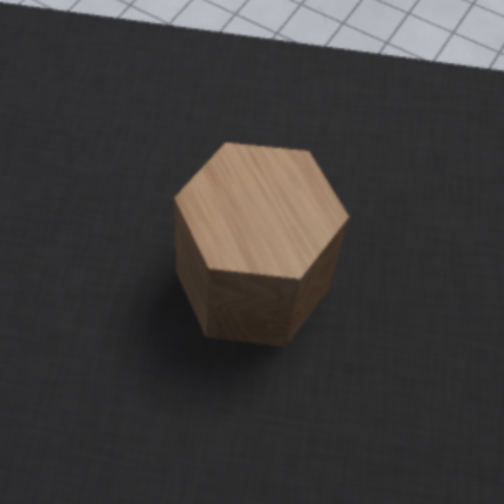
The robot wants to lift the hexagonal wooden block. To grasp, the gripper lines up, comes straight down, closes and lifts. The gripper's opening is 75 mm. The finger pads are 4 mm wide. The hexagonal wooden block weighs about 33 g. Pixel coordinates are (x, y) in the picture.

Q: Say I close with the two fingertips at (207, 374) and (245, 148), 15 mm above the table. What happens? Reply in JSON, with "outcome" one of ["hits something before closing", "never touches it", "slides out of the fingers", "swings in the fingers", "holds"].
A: {"outcome": "holds"}
